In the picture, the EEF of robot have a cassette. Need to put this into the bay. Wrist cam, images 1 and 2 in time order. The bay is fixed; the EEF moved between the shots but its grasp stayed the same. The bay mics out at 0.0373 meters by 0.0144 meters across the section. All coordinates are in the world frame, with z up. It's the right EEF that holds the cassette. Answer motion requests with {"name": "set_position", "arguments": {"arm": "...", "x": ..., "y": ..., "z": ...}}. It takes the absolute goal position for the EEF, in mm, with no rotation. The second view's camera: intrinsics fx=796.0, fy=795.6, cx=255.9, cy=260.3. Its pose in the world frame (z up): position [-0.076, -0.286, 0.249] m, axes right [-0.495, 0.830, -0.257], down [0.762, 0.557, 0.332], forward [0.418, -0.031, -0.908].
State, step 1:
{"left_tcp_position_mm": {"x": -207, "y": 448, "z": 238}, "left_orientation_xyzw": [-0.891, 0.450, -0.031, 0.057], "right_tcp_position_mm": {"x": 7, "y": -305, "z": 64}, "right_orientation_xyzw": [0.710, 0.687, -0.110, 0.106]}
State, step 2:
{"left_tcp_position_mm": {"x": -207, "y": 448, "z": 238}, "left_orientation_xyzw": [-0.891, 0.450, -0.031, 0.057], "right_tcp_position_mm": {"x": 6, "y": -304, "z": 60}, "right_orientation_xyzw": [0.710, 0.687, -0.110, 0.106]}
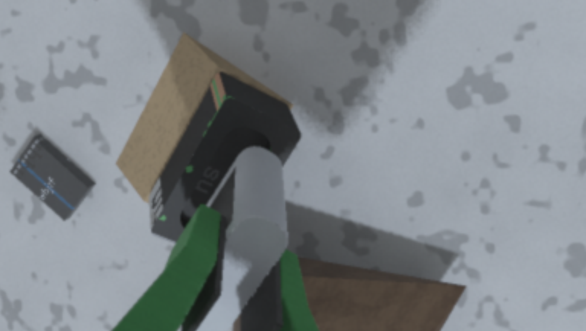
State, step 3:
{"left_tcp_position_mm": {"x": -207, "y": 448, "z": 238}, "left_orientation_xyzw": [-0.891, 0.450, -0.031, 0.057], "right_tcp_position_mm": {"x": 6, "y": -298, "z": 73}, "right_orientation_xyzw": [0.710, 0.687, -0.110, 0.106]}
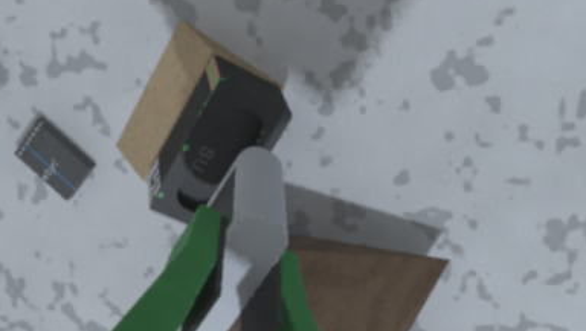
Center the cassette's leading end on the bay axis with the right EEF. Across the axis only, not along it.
{"name": "set_position", "arguments": {"arm": "right", "x": 6, "y": -300, "z": 74}}
